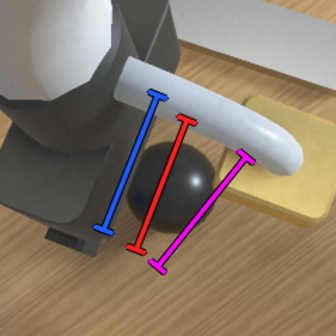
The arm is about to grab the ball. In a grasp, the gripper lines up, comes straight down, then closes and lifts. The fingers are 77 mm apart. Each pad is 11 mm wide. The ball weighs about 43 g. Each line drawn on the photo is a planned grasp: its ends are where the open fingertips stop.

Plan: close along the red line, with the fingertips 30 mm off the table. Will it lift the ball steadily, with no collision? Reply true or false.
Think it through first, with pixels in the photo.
Open fingertips: [136, 249] and [186, 119]
Way in: clear.
The fingers overlap it by 21 mm from their tips.
Width at the pads: 49 mm
Once gripped, the pads press on it about 10° from head-on.
Weight: about 43 g
Center of mass: [171, 187], 5 mm horizontally from the middle of where it's gripped
The pads can hold that.
Answer: true
